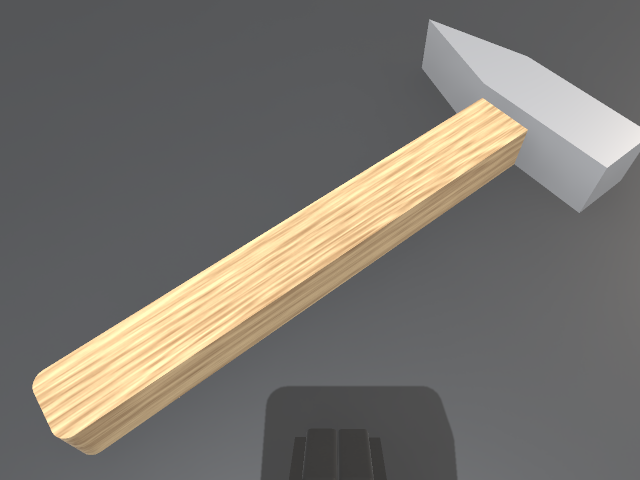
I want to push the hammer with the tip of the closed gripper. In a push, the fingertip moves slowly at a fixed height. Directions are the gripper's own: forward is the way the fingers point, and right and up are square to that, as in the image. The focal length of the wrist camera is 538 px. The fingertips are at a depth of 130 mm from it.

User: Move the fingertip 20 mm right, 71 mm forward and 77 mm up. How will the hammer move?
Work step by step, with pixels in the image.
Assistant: The push goes from (337, 457) to (393, 142).
In the image, it goes mostly up.
The center of mass is at (508, 129). Projected to the push's height, it's at (505, 135).
The push's line passes left of the center of mass.
Pushing up, left of the center of mass, turns it clockwise.
Answer: It slides, and turns clockwise by about 40° (seen from above).

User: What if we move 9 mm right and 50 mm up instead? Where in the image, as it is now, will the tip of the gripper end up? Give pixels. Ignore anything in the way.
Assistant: (374, 255)
